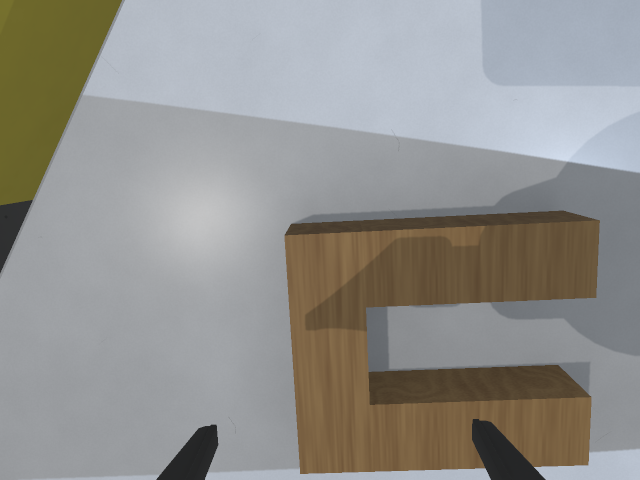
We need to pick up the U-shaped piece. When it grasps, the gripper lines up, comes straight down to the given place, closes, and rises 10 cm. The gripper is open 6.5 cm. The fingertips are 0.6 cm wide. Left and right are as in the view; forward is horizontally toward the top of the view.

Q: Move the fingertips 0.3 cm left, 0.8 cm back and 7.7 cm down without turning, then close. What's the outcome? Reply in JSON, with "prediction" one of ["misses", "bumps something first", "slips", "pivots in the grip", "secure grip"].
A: {"prediction": "secure grip"}

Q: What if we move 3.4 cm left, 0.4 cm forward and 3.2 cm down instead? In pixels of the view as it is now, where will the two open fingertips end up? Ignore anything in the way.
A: (133, 367) and (336, 362)

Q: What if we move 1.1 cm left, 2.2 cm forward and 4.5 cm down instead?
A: (213, 299) and (405, 294)
